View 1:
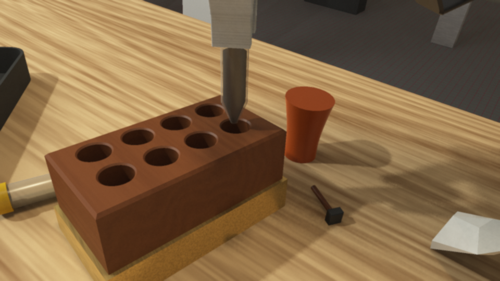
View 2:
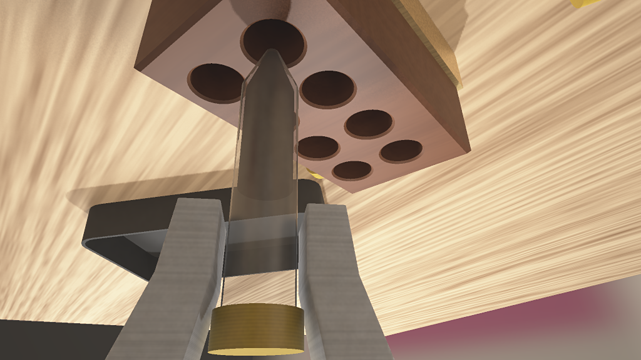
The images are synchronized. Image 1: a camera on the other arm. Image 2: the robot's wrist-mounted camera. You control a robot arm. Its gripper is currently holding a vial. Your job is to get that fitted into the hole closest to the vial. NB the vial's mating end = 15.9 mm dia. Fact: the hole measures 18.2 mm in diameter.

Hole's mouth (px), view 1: (235, 125)
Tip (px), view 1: (234, 122)
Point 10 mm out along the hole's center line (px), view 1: (235, 111)
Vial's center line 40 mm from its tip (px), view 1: (234, 60)
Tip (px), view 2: (272, 53)
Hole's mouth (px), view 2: (273, 46)
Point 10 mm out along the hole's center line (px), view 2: (272, 71)
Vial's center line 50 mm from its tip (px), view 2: (264, 206)
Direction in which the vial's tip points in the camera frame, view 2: [-0.02, -0.88, 0.47]
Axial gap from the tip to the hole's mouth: 1.9 mm
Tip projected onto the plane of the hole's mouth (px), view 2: (272, 48)
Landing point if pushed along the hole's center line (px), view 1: (234, 125)
